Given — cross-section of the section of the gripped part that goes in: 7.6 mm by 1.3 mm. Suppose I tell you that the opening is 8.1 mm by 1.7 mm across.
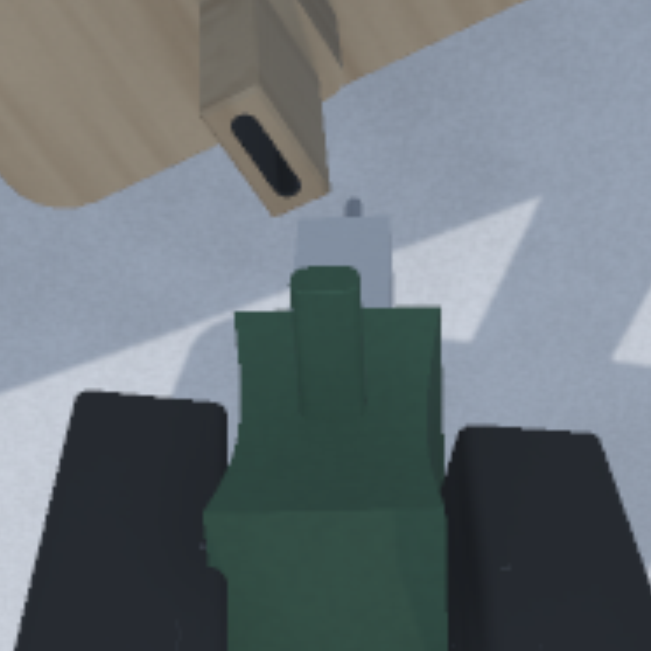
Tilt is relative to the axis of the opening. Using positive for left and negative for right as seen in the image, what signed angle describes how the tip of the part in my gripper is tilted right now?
-5°
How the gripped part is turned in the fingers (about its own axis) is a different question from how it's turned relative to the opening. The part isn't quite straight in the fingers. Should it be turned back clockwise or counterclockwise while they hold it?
It should be turned back clockwise, 12 degrees.
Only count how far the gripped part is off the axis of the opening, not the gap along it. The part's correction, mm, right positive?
-6.2 mm
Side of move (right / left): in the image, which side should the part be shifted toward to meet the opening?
Left
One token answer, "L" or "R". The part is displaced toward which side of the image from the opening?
R
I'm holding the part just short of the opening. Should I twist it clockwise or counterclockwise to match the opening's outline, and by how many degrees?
Counterclockwise, 24 degrees.
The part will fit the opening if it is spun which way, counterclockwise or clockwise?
counterclockwise
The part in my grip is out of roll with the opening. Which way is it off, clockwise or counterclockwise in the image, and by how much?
Clockwise, by 24°.
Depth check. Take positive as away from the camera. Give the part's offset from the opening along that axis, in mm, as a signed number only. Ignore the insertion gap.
+7.1
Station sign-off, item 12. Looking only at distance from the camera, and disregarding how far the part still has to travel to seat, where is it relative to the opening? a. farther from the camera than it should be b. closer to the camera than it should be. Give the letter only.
a
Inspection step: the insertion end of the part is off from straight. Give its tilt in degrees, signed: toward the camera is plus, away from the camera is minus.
-9°
